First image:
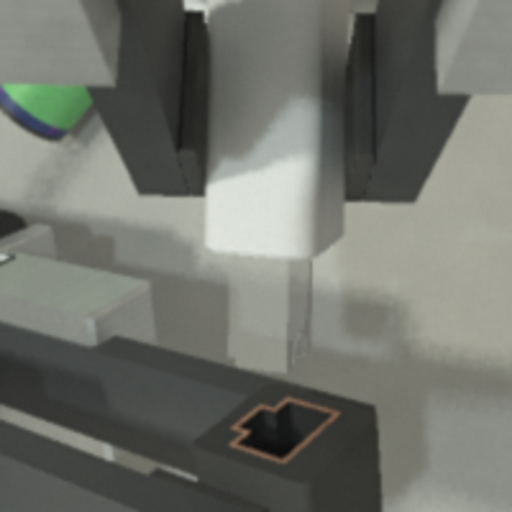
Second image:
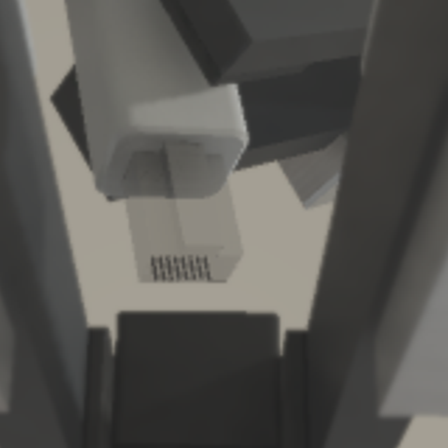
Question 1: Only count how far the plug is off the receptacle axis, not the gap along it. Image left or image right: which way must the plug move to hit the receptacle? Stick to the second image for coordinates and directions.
Image right

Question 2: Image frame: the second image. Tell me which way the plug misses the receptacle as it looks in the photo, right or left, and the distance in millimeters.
Left, 1 millimeter

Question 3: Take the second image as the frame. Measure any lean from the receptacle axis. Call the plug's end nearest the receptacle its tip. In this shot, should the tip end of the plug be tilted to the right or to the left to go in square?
It should be tilted to the left.

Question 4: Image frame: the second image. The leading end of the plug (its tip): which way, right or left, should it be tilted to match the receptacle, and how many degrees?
Left, 11°

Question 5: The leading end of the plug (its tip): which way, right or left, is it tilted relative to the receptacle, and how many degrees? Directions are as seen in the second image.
Right, 11°

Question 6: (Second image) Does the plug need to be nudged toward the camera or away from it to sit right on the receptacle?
Away from it
